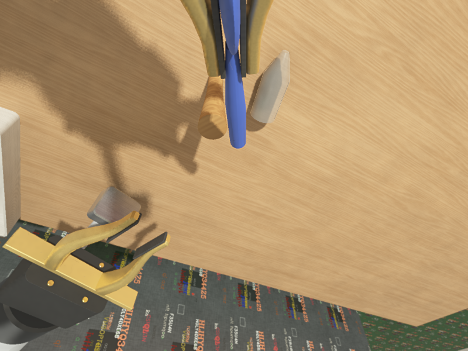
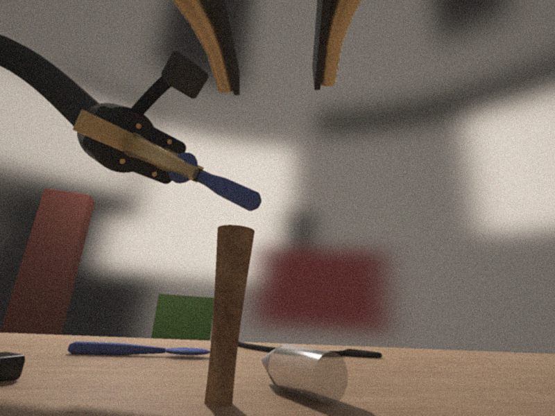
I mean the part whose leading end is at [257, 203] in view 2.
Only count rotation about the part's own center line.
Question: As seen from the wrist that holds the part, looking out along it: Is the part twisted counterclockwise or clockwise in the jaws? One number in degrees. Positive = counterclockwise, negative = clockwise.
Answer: 5
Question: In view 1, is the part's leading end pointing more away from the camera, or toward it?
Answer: Away
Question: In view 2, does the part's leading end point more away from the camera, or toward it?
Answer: Toward
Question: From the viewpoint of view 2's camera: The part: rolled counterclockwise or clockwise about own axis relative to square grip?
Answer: Clockwise
